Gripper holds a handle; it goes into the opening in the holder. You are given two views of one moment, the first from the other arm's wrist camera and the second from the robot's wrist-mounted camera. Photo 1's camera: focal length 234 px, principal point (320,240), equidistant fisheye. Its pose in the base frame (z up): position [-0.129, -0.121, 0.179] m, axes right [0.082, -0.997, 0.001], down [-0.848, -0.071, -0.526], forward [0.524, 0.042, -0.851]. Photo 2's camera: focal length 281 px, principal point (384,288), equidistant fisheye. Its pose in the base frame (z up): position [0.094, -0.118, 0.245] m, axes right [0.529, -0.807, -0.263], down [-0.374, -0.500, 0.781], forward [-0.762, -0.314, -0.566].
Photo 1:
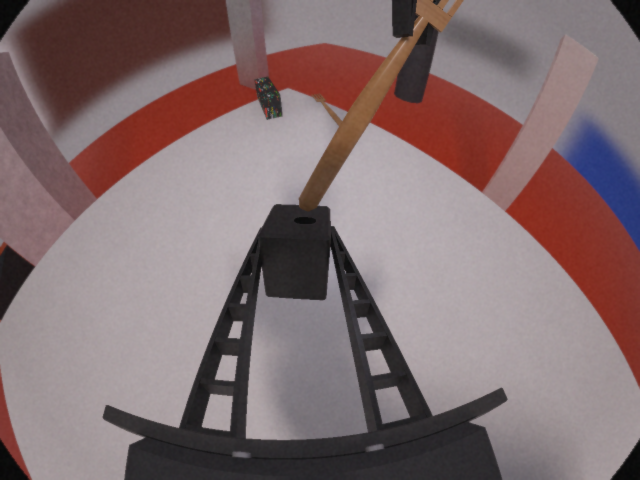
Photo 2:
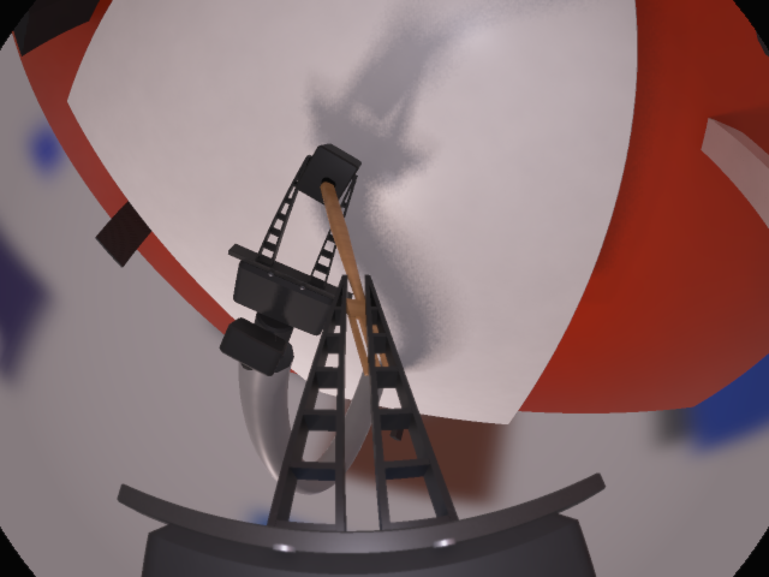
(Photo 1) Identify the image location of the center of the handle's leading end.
(304,208)
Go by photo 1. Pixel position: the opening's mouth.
(305,220)
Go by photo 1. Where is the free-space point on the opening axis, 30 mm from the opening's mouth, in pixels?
(305,165)
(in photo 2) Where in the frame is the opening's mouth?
(328,183)
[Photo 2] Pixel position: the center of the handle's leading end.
(326,184)
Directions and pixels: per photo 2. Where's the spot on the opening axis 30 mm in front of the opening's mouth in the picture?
(320,191)
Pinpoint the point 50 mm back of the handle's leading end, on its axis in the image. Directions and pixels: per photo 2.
(337,224)
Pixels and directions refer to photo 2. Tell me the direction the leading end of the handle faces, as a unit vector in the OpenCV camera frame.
[-0.29, -0.76, 0.58]
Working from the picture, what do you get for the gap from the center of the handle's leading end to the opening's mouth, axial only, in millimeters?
7.2 mm
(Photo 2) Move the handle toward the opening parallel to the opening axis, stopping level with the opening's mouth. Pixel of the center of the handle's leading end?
(328,183)
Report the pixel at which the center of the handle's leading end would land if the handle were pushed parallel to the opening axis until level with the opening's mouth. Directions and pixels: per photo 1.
(304,220)
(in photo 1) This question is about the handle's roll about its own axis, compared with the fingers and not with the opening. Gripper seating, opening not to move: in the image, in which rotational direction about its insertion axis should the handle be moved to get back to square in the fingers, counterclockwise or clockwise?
Counterclockwise
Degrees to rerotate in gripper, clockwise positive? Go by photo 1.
-30°
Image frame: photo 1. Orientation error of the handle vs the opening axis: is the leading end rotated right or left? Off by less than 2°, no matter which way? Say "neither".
Left
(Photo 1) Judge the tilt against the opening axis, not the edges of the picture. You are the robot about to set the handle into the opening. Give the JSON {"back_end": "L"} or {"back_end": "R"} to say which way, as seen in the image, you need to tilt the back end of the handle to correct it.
{"back_end": "L"}
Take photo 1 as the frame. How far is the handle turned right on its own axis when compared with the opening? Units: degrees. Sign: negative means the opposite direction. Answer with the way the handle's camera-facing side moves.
2
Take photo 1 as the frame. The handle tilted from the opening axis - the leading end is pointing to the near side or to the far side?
Far side
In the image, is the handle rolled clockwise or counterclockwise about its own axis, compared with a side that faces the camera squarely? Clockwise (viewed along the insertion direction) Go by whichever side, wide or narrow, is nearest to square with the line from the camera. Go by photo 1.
Counterclockwise
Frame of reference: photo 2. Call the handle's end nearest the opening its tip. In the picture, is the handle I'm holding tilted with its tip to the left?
Yes
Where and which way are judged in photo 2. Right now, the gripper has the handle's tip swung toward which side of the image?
Left
